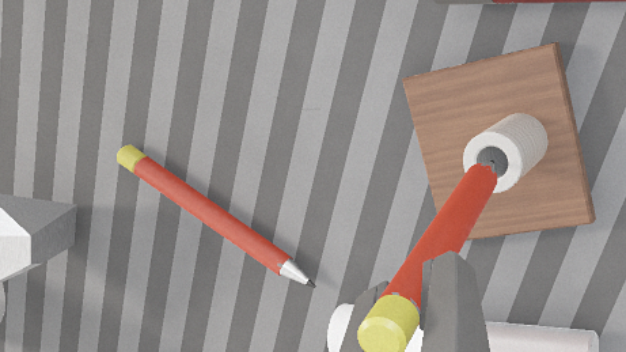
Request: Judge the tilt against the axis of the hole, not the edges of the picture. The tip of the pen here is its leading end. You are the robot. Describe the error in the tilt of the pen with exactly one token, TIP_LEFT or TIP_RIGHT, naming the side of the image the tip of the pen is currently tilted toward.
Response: TIP_LEFT
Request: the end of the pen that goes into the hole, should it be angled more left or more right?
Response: right
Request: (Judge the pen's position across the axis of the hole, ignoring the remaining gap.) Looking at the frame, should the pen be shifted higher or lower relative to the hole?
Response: Lower
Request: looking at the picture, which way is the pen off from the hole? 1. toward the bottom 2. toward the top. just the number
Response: 2
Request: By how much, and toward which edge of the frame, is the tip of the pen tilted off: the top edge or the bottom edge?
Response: 4.2° toward the top edge
